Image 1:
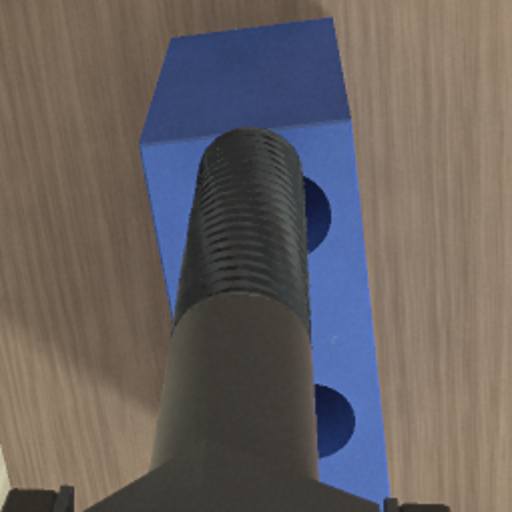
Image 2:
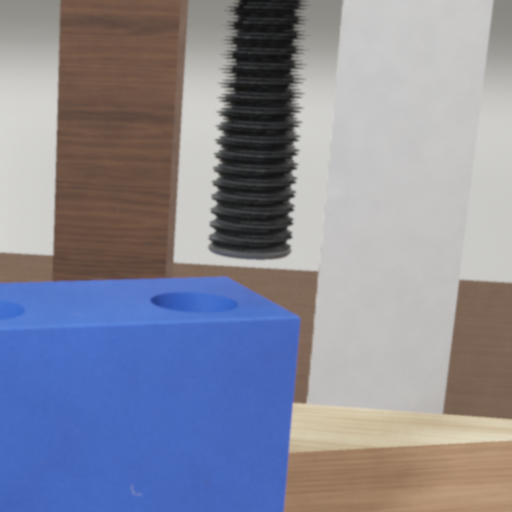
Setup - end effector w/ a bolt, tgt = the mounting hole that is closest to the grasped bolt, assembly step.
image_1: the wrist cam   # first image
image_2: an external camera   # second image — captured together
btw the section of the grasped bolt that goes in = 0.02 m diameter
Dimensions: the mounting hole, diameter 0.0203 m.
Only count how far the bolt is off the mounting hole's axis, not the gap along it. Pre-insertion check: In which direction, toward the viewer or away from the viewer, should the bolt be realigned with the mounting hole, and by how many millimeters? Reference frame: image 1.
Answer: Away from the viewer, 13.8 mm
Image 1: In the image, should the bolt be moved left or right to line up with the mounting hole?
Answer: Right
